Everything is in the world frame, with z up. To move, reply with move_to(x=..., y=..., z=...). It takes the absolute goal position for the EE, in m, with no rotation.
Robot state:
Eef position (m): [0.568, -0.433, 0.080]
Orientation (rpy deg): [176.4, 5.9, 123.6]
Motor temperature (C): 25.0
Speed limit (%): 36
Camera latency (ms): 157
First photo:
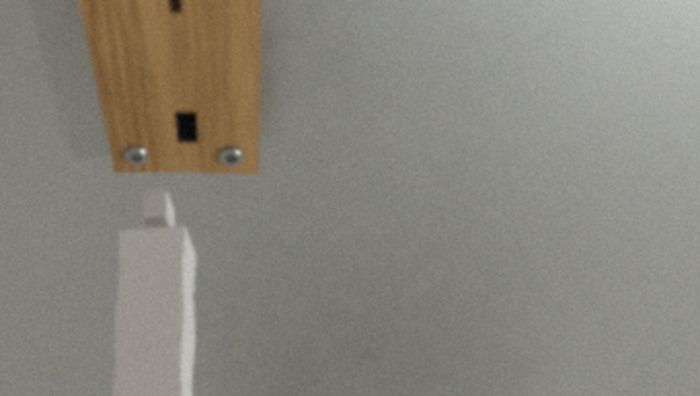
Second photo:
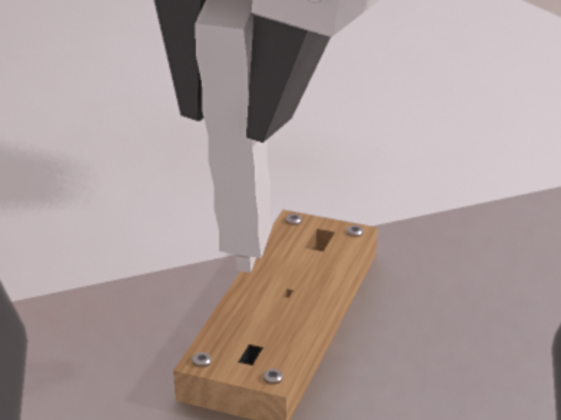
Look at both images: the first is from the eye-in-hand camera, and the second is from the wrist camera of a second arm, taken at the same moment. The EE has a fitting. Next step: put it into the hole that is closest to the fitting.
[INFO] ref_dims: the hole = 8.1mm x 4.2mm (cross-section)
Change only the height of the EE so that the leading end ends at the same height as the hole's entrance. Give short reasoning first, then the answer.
Now at [0.568, -0.433, 0.080]
Move by [0.000, 0.000, -0.026]
x: 0.568 + 0.000 = 0.568
y: -0.433 + 0.000 = -0.433
z: 0.080 - 0.026 = 0.054
Answer: move_to(x=0.568, y=-0.433, z=0.054)

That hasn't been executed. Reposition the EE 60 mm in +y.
move_to(x=0.568, y=-0.373, z=0.080)
